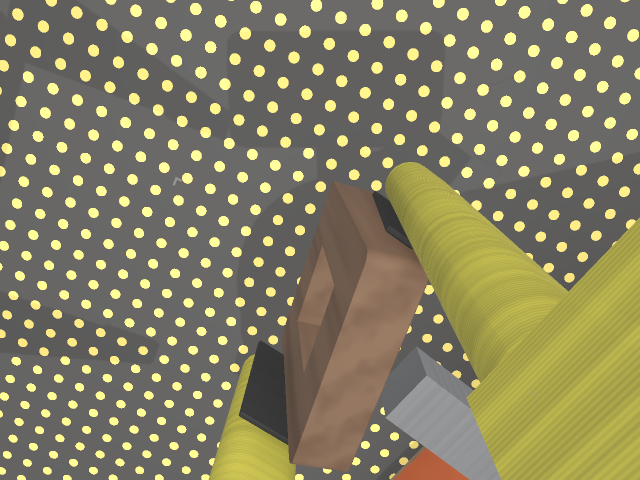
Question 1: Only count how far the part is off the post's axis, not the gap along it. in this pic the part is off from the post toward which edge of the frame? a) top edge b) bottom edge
a
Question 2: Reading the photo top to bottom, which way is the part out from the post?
Toward the top
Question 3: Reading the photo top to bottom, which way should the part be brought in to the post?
Toward the bottom
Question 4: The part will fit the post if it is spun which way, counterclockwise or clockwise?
counterclockwise
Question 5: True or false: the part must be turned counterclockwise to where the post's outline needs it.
True
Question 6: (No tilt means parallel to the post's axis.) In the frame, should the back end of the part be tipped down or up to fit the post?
up
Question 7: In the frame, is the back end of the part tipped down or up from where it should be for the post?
down
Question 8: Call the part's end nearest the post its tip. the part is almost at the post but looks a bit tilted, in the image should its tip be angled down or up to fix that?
its tip should be angled down.
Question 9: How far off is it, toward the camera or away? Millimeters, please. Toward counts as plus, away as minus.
+9.7 mm
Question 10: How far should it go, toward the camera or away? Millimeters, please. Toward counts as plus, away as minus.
-9.7 mm
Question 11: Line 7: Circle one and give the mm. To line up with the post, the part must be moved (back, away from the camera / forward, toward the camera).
Back, away from the camera, 9.7 mm
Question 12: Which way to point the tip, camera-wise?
Toward the camera.
